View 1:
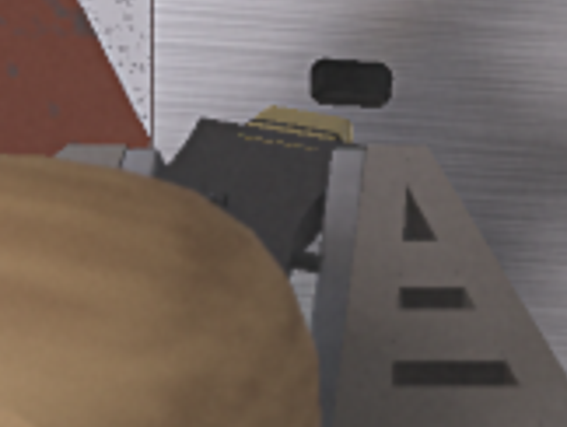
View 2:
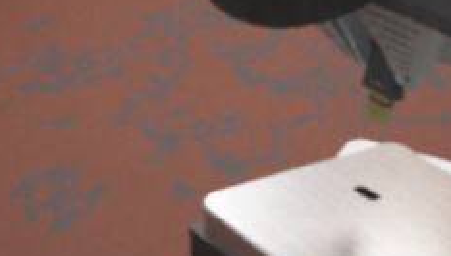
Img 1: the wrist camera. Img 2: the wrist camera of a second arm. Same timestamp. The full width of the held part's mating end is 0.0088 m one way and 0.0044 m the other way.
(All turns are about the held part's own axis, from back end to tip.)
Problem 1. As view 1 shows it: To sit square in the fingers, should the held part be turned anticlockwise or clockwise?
anticlockwise

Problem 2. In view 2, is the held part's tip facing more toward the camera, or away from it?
away

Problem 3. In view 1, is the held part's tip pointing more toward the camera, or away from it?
away
